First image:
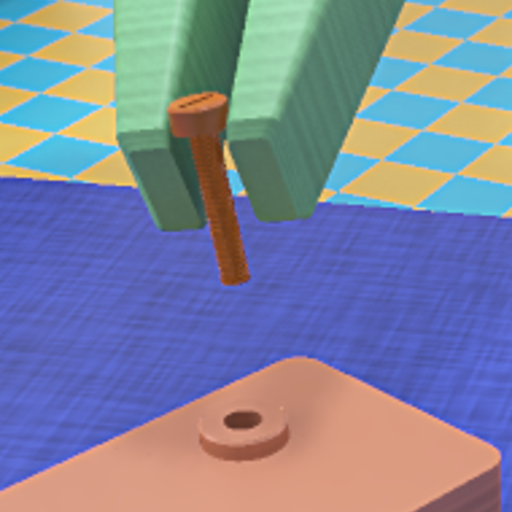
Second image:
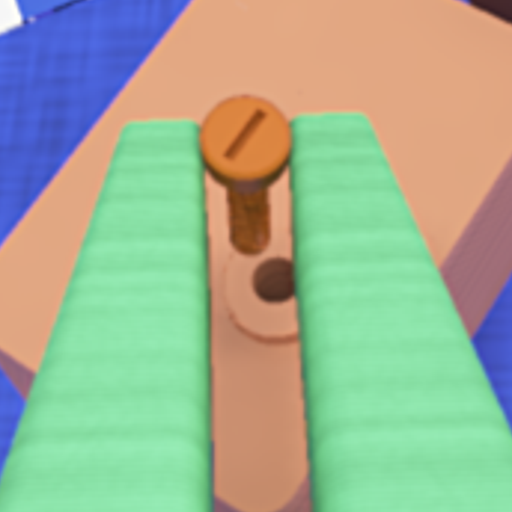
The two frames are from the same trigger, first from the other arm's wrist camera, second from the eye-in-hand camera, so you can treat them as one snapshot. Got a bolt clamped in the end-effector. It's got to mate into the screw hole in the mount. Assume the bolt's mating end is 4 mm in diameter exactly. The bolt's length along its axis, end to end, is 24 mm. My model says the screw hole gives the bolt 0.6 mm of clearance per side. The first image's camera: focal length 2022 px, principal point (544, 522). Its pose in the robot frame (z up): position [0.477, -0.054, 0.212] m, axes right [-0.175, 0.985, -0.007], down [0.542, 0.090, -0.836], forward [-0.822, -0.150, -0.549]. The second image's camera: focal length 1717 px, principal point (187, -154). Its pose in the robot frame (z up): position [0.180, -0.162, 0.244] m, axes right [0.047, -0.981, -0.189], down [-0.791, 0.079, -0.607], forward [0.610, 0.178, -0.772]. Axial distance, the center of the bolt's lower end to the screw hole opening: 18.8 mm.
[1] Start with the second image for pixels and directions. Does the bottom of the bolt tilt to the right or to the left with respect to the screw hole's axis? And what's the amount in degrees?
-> Left, 6 degrees
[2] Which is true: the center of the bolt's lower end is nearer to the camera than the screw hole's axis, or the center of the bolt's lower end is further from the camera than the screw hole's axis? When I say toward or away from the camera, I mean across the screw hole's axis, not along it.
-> Nearer
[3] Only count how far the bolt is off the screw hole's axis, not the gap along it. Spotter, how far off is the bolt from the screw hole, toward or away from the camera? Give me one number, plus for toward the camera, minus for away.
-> +3.7 mm
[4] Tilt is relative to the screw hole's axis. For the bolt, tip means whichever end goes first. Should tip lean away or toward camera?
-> toward
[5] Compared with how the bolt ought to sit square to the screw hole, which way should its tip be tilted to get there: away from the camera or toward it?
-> Toward it
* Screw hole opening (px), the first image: (243, 420)
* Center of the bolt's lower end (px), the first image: (236, 280)
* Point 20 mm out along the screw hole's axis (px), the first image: (229, 285)
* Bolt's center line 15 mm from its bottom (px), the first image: (211, 170)
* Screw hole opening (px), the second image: (276, 280)
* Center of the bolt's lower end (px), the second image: (250, 237)
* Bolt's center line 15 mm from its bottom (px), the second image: (247, 176)
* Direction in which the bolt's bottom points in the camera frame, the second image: [0.05, 0.55, 0.83]
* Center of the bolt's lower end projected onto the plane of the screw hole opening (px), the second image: (279, 315)
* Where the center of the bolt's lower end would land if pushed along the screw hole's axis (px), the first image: (248, 405)
